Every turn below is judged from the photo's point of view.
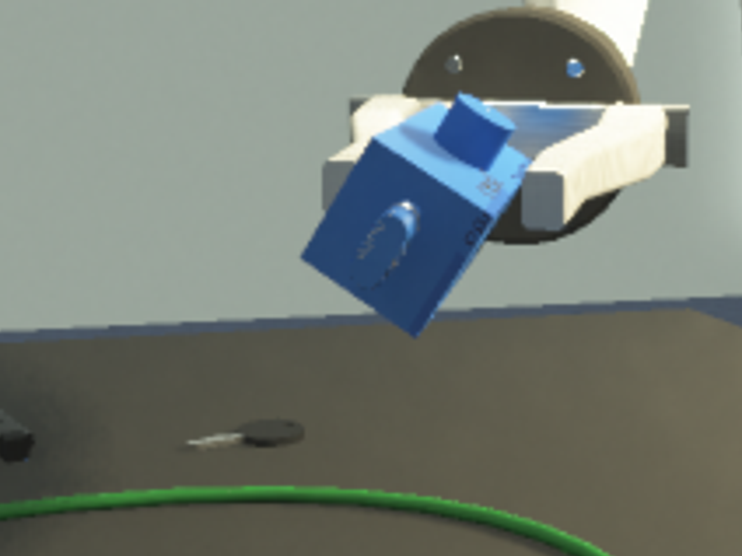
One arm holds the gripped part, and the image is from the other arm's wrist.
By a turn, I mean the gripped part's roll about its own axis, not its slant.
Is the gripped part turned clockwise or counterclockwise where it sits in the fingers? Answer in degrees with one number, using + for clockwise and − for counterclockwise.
30.7
